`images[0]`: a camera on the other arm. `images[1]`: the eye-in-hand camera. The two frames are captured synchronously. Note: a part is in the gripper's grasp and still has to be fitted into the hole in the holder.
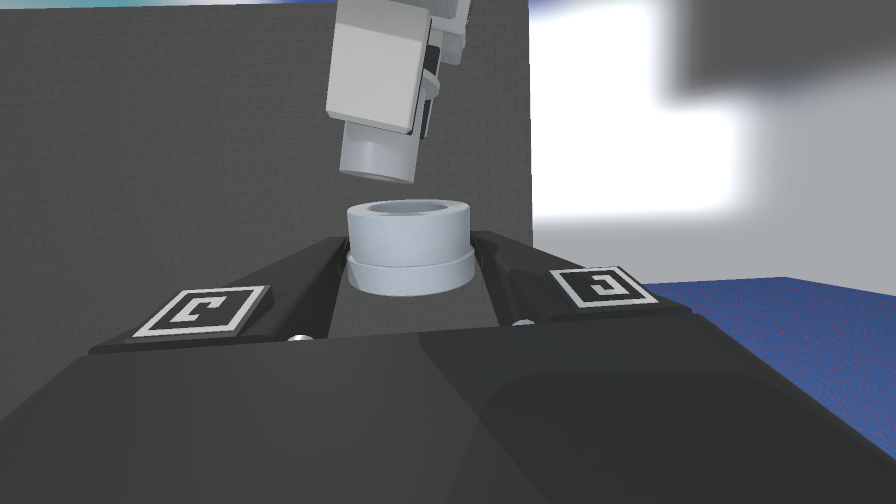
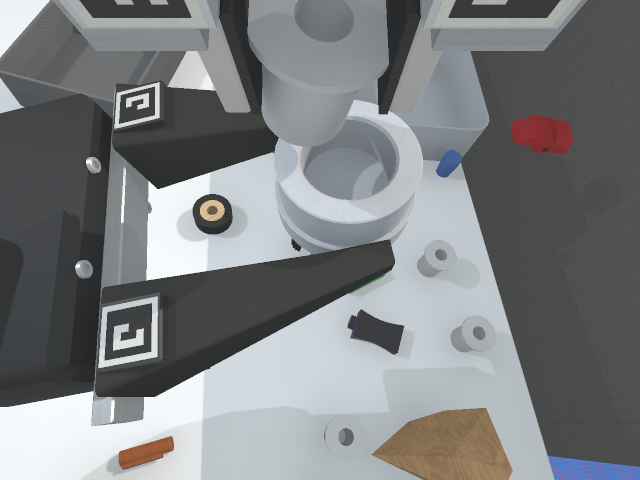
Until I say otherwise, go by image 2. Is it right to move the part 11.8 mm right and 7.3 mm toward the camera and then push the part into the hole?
No. Swing the part's tail end 10° left and 9° away from the camera, pivoting on its leading end. Then make that move, and push it straight in.
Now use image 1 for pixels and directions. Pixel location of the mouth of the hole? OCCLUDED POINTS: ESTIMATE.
(409, 206)
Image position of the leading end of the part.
(377, 177)
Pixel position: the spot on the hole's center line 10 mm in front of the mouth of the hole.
(407, 176)
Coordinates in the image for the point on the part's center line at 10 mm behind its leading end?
(381, 143)
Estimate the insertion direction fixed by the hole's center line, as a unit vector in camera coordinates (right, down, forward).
[0.02, 0.96, 0.27]
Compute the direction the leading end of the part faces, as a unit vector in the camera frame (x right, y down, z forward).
[-0.15, 0.98, 0.10]
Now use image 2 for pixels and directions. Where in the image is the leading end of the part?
(304, 107)
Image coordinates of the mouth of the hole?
(348, 156)
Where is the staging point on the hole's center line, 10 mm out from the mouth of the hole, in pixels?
(350, 132)
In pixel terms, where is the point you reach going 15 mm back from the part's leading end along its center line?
(312, 68)
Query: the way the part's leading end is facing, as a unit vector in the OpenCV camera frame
[-0.17, 0.24, 0.96]
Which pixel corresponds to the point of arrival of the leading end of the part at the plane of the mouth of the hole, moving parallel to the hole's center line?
(305, 134)
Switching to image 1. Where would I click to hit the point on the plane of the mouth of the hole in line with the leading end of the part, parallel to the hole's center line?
(379, 212)
